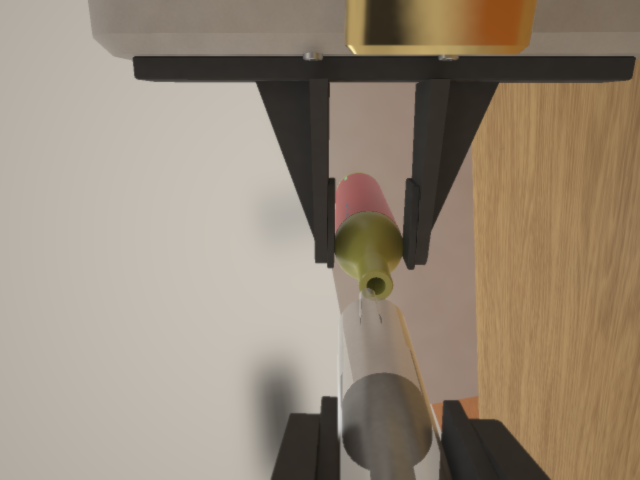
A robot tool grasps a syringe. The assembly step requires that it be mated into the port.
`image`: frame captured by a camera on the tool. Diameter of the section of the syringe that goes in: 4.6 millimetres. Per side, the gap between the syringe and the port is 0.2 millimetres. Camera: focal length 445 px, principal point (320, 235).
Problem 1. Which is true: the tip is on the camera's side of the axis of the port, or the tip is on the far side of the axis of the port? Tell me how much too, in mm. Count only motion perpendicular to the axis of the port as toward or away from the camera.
camera's side, 2.3 mm

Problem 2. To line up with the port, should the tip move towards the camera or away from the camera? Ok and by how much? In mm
away, 2.3 mm

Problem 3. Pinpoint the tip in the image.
(367, 295)

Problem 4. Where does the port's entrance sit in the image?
(376, 286)

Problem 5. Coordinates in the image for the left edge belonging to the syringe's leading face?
(359, 296)

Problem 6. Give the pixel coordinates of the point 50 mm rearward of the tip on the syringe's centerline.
(390, 460)

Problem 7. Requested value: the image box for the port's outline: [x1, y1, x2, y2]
[366, 277, 385, 295]

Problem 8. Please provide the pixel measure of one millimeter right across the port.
3.9

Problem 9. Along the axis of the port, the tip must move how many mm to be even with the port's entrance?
9.5 mm

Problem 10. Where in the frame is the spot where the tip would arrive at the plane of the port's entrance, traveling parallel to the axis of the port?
(365, 279)
